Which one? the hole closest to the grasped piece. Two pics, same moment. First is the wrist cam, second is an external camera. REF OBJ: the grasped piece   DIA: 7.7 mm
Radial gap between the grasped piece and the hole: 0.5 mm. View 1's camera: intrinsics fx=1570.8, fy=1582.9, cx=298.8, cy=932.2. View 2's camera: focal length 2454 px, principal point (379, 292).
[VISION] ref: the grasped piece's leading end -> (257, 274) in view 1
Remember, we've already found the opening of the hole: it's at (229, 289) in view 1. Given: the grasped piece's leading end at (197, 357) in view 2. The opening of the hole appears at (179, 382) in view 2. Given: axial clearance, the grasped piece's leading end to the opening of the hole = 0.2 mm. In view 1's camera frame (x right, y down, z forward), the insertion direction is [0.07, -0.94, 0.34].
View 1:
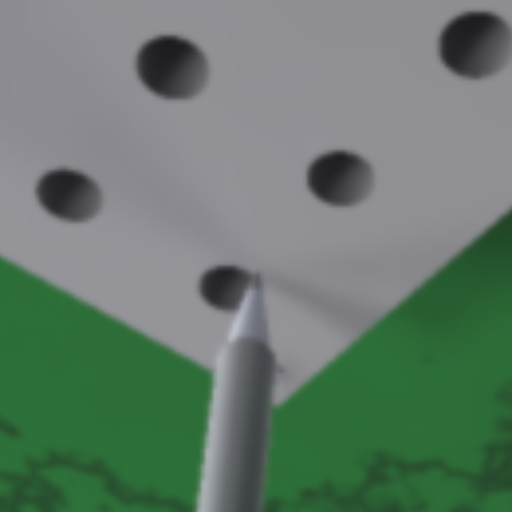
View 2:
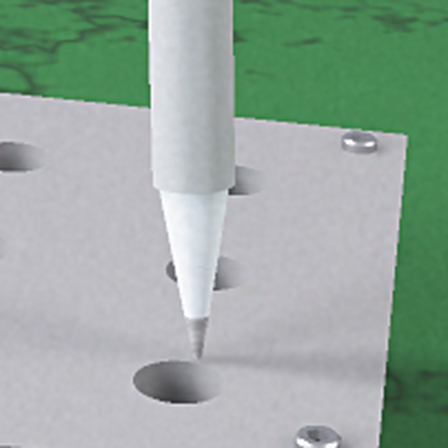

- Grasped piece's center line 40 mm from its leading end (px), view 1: (232, 492)
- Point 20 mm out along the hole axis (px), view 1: (216, 411)
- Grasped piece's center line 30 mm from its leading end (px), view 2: (191, 46)
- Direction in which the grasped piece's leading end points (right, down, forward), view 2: [0.00, 0.96, 0.29]
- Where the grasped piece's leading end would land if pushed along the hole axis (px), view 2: (197, 359)
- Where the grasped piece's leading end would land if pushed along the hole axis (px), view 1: (257, 273)

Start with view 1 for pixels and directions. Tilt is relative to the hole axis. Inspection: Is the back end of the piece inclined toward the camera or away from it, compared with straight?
The back end is inclined 10° toward the camera.

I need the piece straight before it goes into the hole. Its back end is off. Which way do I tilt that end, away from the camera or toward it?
Away from the camera.

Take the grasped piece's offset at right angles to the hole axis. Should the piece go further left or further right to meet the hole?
left

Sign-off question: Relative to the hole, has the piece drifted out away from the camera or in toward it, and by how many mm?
In toward the camera, 3.7 mm

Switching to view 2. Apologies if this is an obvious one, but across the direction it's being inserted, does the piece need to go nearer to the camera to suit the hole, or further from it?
nearer
